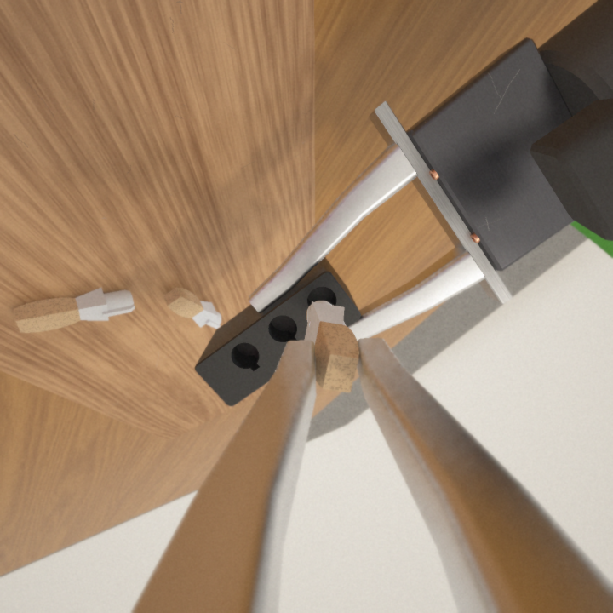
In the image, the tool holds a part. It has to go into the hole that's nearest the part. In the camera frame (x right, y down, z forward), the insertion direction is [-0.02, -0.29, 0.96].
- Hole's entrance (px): (322, 300)
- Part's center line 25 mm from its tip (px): (326, 332)
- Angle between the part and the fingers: 4.6°
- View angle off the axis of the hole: 16.6°
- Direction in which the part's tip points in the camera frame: [-0.07, -0.29, 0.96]
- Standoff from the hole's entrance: 7 mm
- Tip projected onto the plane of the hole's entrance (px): (319, 307)
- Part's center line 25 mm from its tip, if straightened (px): (324, 333)

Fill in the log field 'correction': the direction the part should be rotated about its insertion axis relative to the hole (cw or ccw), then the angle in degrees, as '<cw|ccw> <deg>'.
cw 42.3

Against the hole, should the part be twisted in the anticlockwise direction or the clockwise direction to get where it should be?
clockwise

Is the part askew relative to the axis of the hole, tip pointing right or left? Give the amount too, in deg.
2.6° left

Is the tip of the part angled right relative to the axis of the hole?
No

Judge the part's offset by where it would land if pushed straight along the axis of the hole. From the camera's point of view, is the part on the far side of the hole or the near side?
The far side

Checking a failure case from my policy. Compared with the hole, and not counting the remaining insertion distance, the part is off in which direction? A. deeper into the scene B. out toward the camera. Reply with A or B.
A

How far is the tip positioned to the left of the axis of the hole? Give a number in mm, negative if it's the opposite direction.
+2

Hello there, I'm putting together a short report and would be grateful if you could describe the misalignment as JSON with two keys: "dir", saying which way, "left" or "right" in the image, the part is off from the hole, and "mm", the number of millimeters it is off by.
{"dir": "left", "mm": 2}
